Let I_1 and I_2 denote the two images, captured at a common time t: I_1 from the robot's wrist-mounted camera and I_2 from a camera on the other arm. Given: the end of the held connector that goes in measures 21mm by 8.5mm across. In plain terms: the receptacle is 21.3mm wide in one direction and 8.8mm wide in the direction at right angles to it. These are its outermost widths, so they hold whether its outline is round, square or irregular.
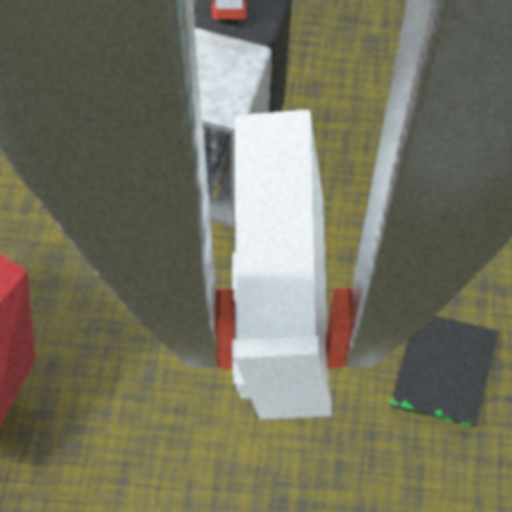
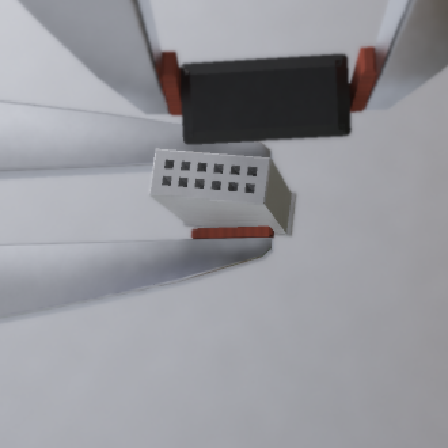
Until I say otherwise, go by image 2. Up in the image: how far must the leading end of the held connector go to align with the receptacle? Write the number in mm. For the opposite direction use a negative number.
12.4

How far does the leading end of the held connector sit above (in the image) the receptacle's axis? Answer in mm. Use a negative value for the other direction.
-12.4

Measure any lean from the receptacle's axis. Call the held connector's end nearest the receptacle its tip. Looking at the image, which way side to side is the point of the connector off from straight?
Left

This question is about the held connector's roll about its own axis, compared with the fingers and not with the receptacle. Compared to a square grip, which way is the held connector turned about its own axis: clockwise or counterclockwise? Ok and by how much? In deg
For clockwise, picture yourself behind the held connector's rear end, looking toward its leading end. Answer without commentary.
7° counterclockwise

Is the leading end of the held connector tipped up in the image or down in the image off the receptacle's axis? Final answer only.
Up

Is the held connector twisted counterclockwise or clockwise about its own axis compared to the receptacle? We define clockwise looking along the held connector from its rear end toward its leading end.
Counterclockwise
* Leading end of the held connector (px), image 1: [282, 158]
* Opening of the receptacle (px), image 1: [200, 172]
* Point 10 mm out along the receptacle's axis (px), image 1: [177, 234]
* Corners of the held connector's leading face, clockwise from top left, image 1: [235, 114], [309, 108], [322, 197], [258, 201]
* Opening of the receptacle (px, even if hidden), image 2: [274, 104]
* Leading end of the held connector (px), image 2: [209, 176]
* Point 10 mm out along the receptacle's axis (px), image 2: [278, 105]
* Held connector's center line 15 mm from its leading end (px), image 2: [226, 194]
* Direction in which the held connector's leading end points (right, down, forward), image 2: [-0.18, -0.22, -0.96]
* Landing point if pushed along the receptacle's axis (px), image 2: [206, 177]
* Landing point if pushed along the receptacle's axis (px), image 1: [288, 140]
